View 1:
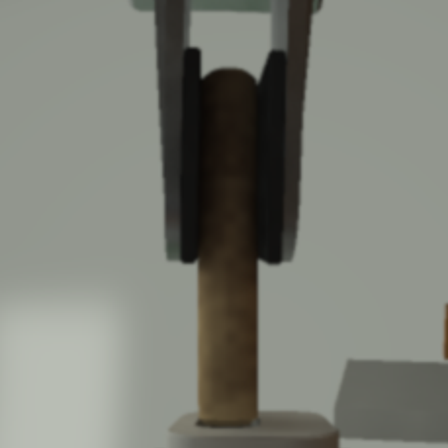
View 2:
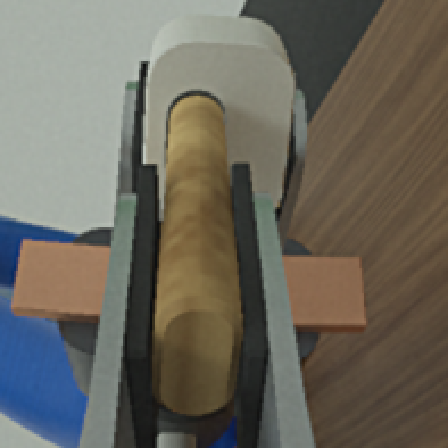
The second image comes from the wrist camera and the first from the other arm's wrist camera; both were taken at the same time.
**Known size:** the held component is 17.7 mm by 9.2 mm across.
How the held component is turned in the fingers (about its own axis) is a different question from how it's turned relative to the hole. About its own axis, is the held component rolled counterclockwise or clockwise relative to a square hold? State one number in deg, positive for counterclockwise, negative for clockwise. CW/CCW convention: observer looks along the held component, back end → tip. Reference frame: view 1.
-4
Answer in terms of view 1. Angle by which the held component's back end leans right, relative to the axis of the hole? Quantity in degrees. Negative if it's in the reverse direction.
0
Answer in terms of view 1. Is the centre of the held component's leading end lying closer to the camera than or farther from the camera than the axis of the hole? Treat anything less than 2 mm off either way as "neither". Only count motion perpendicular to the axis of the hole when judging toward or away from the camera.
neither
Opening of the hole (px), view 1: (228, 421)
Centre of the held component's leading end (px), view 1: (229, 420)
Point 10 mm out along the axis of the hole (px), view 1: (228, 359)
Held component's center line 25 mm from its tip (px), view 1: (228, 264)
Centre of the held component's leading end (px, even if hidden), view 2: (195, 140)
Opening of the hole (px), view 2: (194, 139)
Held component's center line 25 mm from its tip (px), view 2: (195, 215)
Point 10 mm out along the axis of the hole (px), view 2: (194, 166)
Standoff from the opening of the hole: 0.2 mm
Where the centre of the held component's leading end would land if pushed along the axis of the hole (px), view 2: (195, 140)
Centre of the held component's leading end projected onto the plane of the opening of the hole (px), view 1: (229, 421)
